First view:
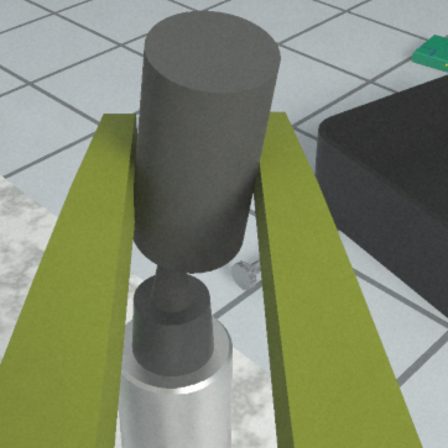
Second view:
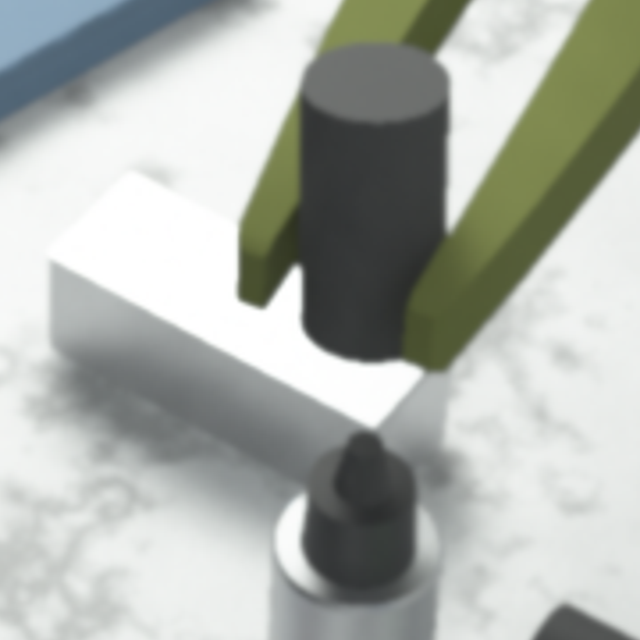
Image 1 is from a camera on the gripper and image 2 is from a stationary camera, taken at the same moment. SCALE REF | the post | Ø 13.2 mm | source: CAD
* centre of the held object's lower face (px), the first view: (187, 230)
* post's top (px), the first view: (170, 263)
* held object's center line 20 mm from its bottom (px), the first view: (202, 120)
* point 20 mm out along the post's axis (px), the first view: (166, 153)
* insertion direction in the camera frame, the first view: [0.01, 0.85, 0.53]
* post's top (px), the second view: (365, 443)
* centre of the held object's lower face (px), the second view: (370, 324)
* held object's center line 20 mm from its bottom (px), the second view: (373, 169)
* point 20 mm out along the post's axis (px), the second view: (374, 317)
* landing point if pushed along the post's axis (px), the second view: (365, 395)
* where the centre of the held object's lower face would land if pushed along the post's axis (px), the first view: (188, 292)
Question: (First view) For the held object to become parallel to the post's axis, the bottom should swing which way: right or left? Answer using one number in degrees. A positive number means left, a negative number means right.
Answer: -6
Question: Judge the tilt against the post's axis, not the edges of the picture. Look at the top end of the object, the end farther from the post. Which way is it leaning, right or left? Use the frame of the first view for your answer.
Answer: Right
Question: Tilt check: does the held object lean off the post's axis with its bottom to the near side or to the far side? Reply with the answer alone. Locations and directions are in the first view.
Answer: far side
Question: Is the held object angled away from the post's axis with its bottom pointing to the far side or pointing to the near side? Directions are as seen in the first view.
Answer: far side
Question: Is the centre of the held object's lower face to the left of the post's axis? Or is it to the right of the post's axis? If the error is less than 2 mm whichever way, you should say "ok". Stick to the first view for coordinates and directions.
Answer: right
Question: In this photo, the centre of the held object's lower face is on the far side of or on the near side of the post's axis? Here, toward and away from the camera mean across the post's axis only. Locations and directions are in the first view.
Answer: near side
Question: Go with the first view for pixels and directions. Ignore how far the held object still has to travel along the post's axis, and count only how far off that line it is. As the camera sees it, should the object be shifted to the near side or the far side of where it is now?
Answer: the far side
